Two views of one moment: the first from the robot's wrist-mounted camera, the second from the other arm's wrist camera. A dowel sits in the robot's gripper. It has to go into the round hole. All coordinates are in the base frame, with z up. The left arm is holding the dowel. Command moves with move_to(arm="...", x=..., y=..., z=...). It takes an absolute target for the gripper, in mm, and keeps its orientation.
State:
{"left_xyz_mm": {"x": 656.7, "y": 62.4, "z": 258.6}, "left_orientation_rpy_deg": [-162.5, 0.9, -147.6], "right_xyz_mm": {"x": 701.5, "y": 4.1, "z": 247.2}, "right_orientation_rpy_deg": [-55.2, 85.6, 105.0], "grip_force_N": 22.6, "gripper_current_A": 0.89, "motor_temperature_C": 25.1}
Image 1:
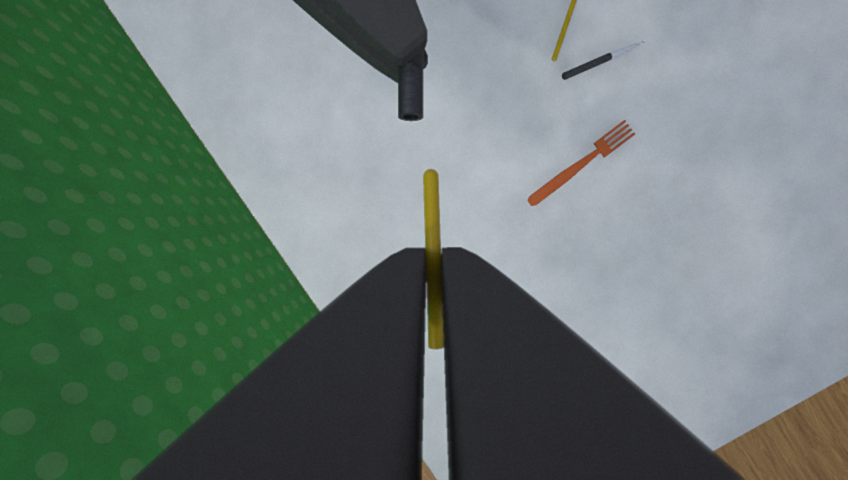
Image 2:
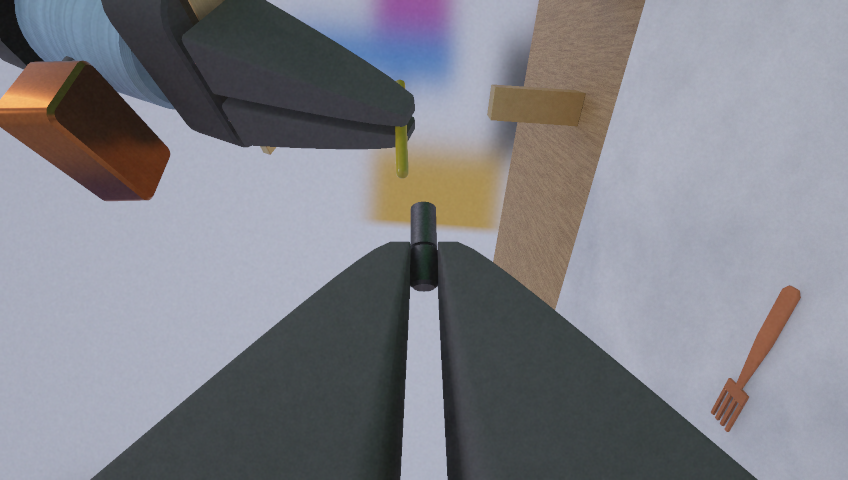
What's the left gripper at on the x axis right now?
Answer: 656.7 mm
